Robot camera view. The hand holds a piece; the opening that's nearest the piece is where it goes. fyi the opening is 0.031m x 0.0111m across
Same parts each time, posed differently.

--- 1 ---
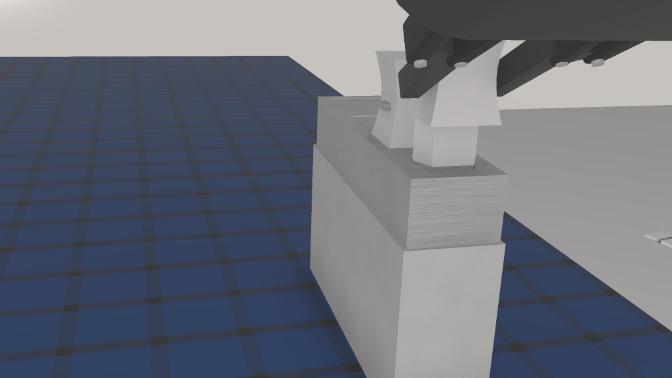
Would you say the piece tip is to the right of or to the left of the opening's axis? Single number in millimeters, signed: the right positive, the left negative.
0.0
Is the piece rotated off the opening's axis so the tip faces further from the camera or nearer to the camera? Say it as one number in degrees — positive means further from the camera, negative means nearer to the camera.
0
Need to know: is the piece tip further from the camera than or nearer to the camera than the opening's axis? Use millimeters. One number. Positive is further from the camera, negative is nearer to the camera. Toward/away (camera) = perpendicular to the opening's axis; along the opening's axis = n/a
0.0
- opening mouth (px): (448, 168)

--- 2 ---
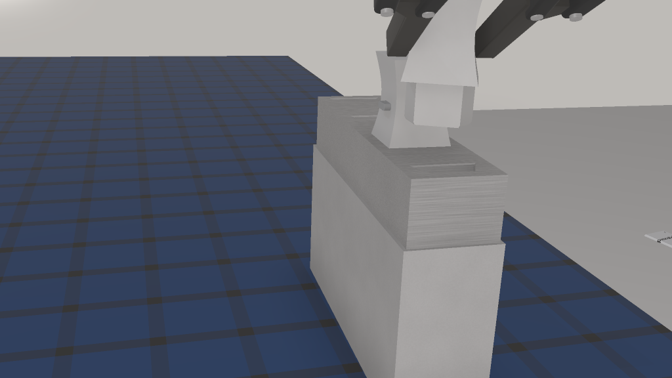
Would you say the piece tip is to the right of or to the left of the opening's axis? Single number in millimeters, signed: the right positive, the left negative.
-6.6
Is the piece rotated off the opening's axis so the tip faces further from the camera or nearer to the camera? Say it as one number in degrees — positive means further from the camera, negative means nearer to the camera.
0
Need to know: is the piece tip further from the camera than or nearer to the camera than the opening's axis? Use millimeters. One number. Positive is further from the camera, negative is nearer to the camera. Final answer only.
5.6
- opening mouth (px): (448, 168)

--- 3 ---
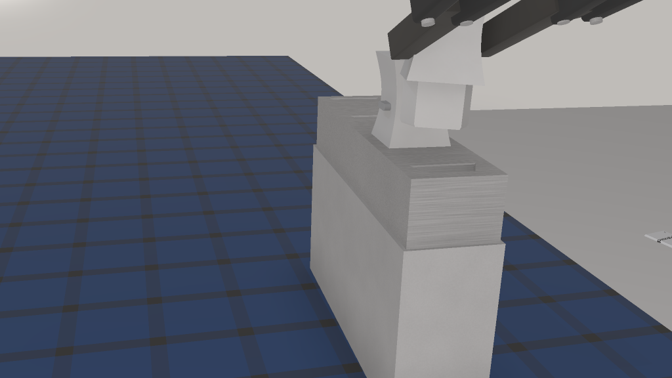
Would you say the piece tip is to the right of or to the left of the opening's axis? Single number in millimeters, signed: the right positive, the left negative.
-7.0
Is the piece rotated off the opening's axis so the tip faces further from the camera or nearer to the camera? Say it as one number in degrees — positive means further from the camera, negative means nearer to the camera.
-4
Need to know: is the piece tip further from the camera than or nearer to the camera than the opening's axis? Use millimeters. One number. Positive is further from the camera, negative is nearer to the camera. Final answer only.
-2.8
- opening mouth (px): (448, 168)
